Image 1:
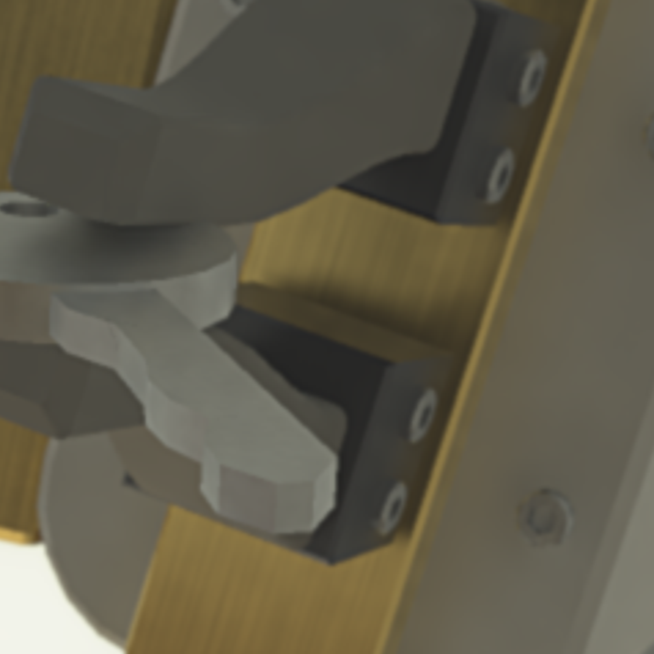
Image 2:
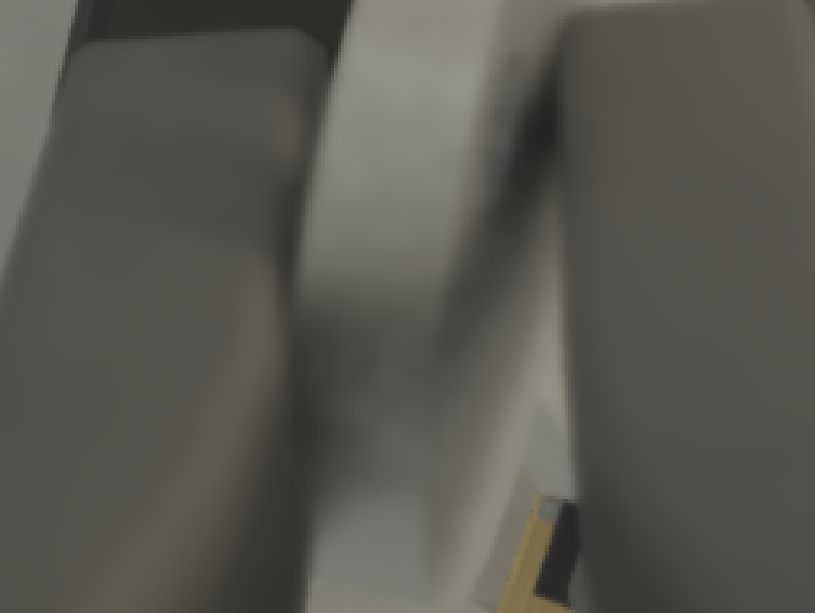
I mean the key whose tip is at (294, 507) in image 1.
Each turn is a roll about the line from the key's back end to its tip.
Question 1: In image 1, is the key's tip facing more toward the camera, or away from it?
Toward
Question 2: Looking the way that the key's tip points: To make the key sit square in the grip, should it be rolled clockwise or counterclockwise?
Counterclockwise
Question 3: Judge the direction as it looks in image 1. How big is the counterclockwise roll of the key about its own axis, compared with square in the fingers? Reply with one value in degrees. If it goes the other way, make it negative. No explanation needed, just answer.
16
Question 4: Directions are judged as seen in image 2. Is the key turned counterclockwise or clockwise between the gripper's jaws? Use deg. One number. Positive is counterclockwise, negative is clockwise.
-16
